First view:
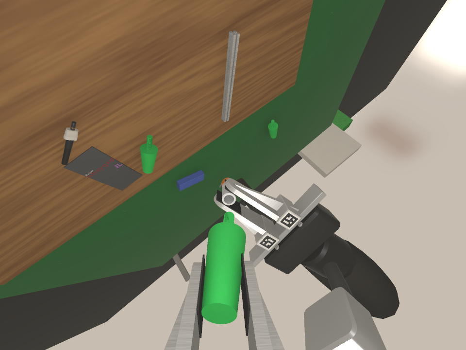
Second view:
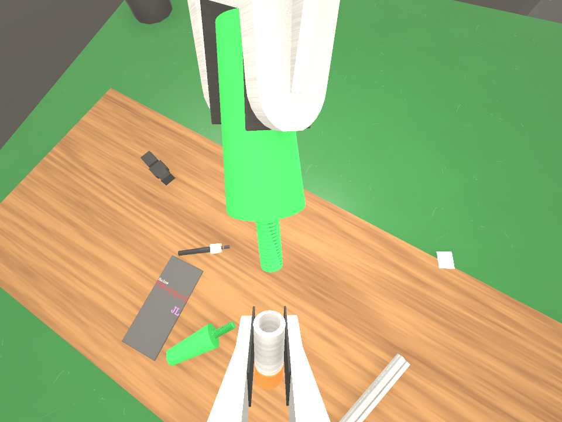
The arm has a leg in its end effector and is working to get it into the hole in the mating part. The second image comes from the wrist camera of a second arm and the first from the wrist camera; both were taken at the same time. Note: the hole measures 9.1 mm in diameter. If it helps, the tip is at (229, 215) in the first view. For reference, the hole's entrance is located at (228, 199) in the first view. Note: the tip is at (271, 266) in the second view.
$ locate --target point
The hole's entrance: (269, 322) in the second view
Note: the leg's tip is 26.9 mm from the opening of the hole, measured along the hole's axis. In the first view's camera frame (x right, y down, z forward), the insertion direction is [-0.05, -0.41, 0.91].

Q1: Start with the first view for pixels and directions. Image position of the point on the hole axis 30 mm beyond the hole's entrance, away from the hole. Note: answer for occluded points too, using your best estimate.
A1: (230, 219)
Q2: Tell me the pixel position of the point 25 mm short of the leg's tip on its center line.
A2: (226, 239)
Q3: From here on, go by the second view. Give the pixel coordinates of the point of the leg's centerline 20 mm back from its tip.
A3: (266, 214)
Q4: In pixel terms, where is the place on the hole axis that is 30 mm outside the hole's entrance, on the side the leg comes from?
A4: (269, 261)
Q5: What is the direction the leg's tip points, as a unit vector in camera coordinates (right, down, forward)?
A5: [0.07, 0.92, 0.38]
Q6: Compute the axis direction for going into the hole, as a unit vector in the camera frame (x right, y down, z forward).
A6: [-0.02, 0.90, 0.43]
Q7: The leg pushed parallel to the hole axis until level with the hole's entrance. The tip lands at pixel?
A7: (271, 319)
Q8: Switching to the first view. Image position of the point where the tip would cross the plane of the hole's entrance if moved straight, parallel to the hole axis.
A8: (228, 198)
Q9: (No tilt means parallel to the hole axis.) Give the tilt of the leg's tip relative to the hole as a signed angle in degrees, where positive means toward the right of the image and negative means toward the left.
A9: +5.9°
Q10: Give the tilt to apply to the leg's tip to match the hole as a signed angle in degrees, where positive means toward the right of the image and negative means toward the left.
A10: -5.9°
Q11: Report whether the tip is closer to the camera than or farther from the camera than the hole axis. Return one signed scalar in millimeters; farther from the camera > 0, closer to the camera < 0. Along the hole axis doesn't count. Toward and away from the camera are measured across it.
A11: -1.4
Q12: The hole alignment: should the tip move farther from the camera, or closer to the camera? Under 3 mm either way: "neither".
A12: neither
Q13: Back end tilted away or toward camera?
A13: away
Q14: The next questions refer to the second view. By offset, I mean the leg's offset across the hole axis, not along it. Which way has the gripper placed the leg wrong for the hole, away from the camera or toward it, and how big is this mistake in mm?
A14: Away from the camera, 1.4 mm.
